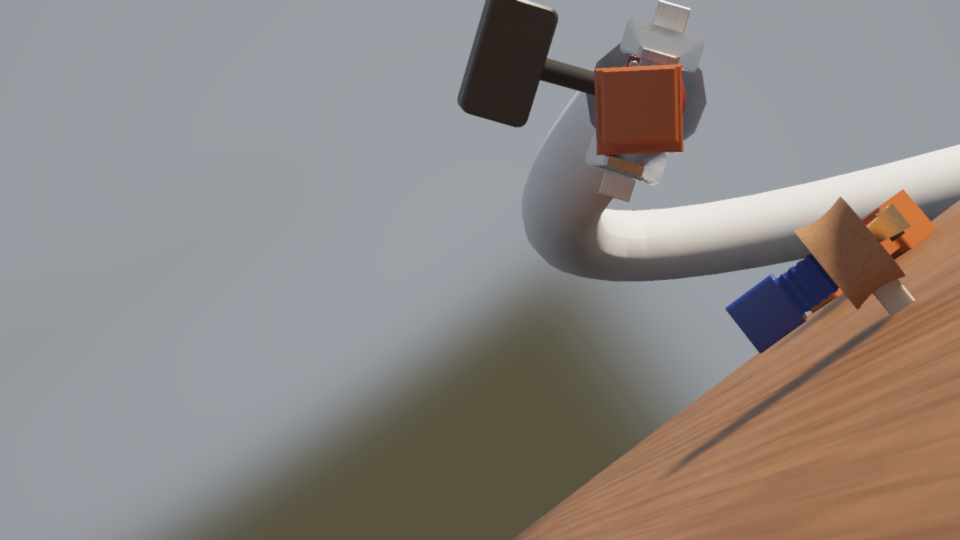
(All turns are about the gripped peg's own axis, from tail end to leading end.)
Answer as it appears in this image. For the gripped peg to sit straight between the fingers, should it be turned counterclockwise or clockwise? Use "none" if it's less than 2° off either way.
Clockwise
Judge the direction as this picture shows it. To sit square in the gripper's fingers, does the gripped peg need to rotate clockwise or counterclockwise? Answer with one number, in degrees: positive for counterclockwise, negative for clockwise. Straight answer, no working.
-19.0
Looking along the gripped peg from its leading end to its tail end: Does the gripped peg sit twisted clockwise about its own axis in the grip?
No
